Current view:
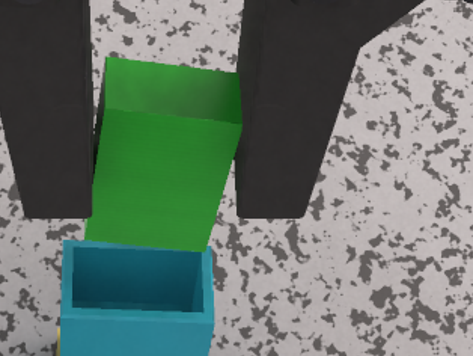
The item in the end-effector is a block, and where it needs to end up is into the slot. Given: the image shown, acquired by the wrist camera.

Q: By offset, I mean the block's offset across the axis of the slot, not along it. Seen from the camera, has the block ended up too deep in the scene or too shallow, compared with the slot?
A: Too deep
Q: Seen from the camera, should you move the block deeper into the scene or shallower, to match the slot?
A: Shallower
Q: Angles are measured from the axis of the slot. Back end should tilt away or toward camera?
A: toward
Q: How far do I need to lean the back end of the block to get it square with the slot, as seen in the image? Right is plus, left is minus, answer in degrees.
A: -5°
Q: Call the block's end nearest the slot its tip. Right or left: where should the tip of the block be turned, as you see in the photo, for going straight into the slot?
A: right
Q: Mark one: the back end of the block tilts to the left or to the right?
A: right
